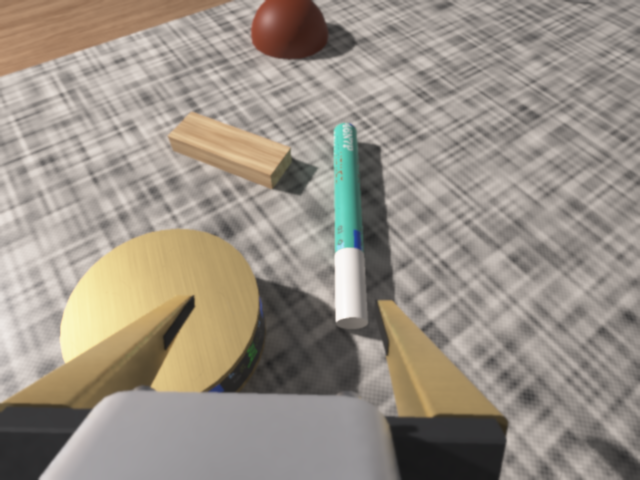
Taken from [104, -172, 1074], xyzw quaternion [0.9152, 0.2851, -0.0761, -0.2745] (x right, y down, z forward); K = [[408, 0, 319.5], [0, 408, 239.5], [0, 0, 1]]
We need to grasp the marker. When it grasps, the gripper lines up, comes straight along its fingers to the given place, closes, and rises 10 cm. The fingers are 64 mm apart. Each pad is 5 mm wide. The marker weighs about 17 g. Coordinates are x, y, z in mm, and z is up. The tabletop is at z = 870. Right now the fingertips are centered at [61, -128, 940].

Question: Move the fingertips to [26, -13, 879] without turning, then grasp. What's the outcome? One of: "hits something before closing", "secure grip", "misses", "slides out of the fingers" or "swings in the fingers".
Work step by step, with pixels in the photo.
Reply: Open fingertips: [303, 176] and [404, 179]
Their height above the table: 9 mm
Way in: clear.
The fingers overlap it by 14 mm from their tips.
Width at the pads: 15 mm
Once gripped, the pads press on it about 5° from head-on.
Weight: about 17 g
Center of mass: [348, 213]
The pads can hold that.
Answer: secure grip
